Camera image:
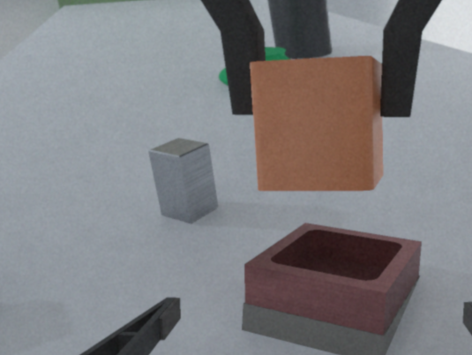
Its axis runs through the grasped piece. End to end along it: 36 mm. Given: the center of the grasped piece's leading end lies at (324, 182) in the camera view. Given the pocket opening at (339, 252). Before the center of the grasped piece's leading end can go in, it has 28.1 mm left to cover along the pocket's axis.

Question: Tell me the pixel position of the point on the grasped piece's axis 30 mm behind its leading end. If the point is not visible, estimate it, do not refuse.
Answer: (321, 83)

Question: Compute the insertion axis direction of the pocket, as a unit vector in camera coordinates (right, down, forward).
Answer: [-0.03, 0.95, 0.30]

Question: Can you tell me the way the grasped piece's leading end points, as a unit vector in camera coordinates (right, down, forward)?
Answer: [0.04, 0.98, 0.20]

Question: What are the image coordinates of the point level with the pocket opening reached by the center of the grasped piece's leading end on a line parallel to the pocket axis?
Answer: (322, 265)

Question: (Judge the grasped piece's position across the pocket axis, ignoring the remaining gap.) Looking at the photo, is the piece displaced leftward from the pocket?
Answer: Yes

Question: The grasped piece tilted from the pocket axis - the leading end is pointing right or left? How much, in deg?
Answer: right, 4 deg

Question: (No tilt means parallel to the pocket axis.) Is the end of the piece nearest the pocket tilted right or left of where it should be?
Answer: right

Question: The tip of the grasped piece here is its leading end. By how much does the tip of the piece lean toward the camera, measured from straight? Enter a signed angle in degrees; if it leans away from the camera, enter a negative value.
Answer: 6°

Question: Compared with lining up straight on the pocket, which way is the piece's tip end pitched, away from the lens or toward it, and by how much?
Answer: Toward the lens, 6°

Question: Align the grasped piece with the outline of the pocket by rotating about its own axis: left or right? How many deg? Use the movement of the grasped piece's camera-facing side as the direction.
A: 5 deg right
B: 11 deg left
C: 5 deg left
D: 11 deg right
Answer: B

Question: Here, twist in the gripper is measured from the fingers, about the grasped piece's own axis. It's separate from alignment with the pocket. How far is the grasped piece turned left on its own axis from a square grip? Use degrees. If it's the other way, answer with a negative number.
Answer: 6

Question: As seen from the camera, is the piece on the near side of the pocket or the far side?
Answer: near

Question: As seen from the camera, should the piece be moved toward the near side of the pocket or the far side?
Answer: far
